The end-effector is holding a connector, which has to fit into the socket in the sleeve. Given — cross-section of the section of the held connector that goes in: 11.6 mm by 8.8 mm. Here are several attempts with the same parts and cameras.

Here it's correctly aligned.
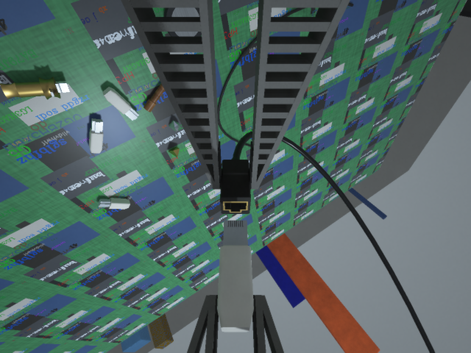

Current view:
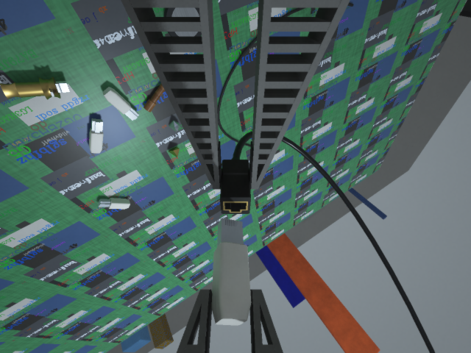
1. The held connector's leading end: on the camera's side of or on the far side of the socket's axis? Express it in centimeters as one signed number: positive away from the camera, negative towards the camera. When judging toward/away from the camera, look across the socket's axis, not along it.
0.43
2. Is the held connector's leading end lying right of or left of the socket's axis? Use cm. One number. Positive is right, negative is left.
-0.29

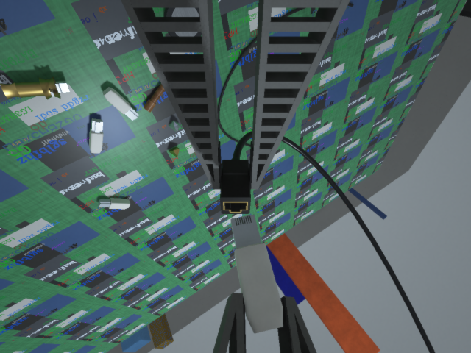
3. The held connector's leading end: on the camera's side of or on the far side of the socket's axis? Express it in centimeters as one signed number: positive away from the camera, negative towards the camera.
-0.63
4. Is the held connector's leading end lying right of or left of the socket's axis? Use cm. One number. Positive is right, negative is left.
0.34

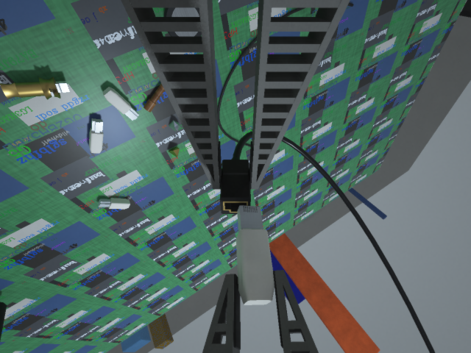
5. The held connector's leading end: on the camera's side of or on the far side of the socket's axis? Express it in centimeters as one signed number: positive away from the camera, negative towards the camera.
0.19
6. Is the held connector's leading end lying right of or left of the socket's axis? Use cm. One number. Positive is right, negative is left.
0.72
